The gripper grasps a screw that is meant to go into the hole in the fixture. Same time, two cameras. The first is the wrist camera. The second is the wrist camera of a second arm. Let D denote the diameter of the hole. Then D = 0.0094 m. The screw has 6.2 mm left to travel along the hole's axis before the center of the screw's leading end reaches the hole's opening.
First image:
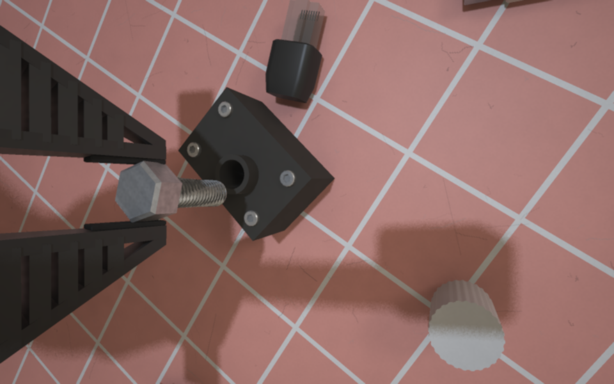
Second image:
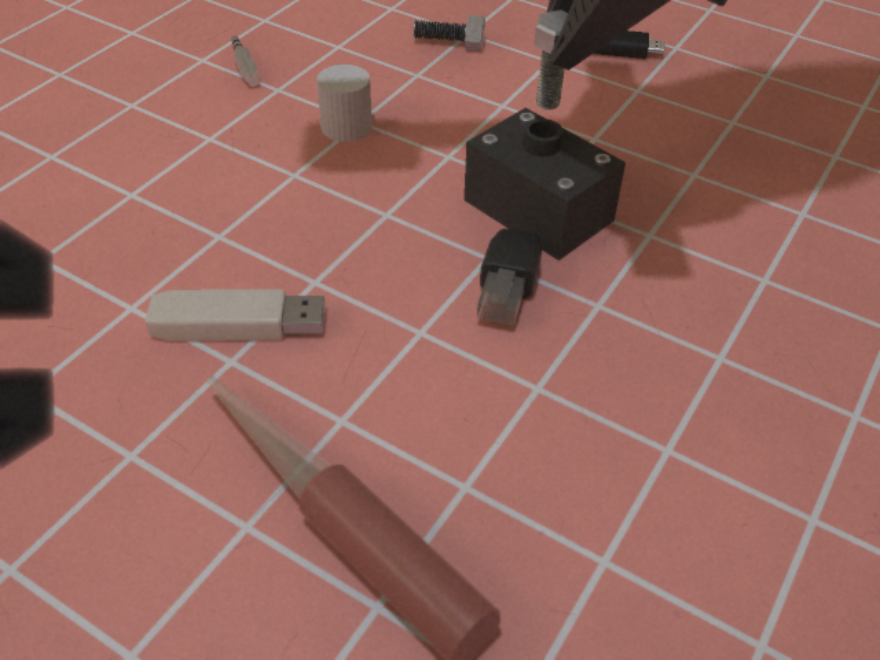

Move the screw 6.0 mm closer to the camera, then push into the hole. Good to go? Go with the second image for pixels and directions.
No. Tilt the screw's tail end 3 deg farther from the camera, pivoting on its tip. Then make that move, and slide it straight in.

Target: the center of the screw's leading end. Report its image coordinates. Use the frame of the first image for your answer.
(216, 193)

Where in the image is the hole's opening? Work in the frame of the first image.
(231, 174)

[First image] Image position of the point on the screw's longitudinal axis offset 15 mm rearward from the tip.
(181, 192)

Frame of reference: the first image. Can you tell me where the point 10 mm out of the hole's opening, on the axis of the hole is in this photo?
(212, 174)

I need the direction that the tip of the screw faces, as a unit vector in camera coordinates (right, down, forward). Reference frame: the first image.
[0.36, 0.03, 0.93]

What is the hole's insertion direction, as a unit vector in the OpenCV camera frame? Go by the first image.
[0.36, -0.03, 0.93]

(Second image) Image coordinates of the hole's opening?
(543, 129)

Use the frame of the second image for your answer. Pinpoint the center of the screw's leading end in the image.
(547, 103)

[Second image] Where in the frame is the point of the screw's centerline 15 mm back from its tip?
(552, 63)

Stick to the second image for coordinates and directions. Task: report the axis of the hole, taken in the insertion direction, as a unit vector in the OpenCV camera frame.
[-0.02, 0.68, 0.73]

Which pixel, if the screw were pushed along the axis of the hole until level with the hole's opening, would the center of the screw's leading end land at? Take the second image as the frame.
(546, 119)

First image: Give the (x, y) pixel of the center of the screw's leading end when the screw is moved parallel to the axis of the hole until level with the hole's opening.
(228, 192)
